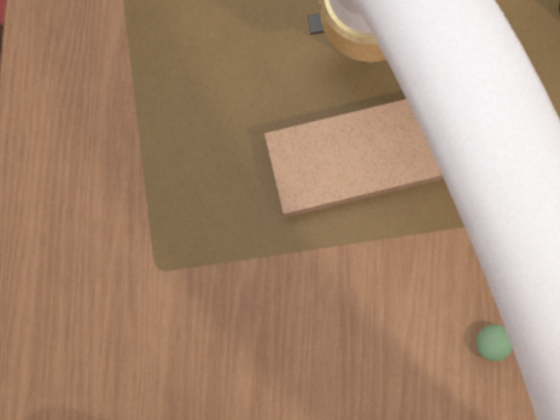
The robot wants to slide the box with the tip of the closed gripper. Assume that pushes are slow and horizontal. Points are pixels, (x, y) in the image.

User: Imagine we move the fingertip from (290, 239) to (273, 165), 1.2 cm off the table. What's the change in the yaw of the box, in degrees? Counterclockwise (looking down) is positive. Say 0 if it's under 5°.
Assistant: -27

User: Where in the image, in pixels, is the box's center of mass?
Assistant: (357, 155)

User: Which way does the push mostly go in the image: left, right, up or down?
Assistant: up
